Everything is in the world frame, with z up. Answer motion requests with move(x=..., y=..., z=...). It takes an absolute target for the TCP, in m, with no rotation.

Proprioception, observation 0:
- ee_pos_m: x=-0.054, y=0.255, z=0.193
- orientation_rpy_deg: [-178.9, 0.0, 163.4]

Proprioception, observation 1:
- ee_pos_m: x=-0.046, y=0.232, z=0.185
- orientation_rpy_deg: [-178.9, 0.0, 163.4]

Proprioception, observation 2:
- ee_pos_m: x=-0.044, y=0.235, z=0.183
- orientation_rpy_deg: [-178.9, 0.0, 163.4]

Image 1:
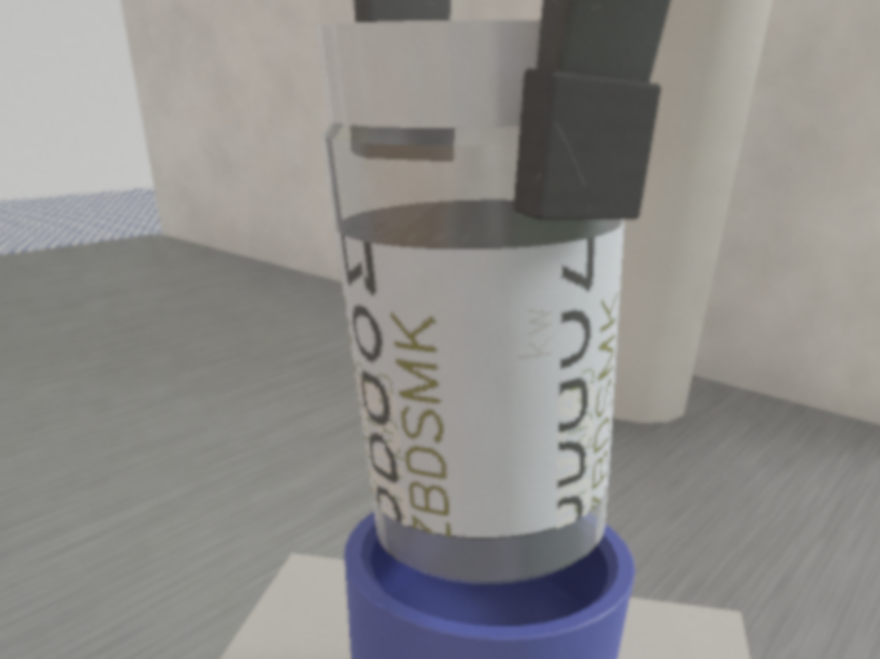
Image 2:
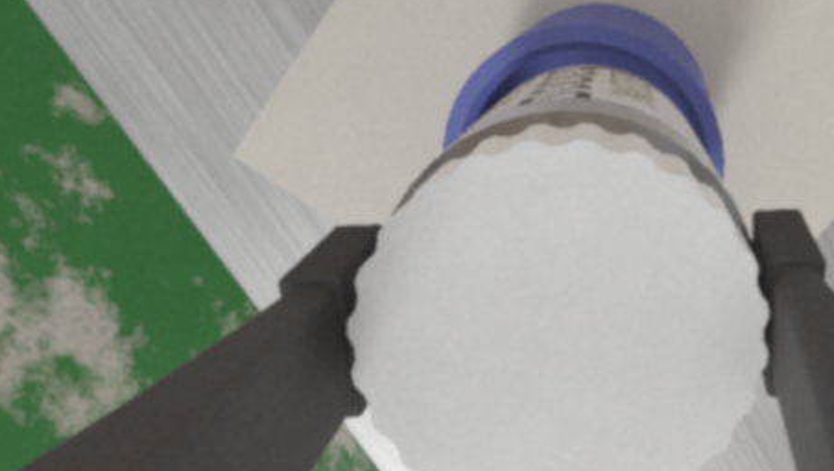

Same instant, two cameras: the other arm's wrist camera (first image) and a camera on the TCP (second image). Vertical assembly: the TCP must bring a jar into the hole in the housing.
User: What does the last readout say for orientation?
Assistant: [-178.9, 0.0, 163.4]
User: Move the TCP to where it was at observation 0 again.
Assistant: move(x=-0.054, y=0.255, z=0.193)
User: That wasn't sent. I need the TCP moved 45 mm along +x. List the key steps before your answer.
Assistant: Now at x=-0.044, y=0.235, z=0.183
Move by x=0.045, y=0.000, z=0.000
x: -0.044 + 0.045 = 0.001
y: 0.235 + 0.000 = 0.235
z: 0.183 + 0.000 = 0.183
Final answer: move(x=0.001, y=0.235, z=0.183)
